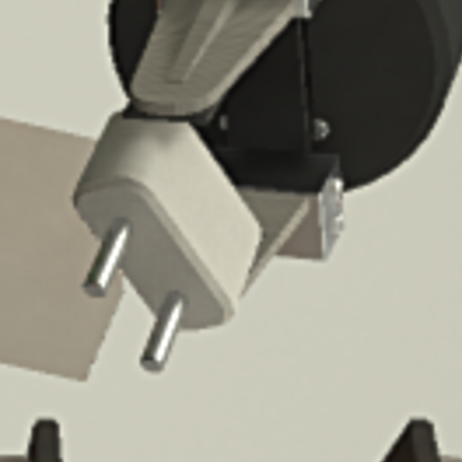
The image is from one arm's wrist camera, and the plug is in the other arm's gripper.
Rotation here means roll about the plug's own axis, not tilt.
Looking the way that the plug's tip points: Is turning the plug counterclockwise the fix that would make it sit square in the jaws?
yes

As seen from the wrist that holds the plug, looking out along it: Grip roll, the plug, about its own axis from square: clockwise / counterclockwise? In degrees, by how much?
clockwise, 22°
